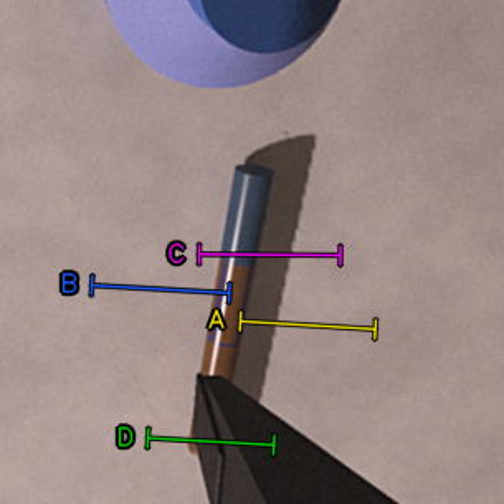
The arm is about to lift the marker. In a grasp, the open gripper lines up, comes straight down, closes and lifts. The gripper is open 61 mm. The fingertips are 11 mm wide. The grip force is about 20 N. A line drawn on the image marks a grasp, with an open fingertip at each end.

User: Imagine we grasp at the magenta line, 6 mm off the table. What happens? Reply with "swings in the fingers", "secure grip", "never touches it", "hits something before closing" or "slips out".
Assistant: secure grip
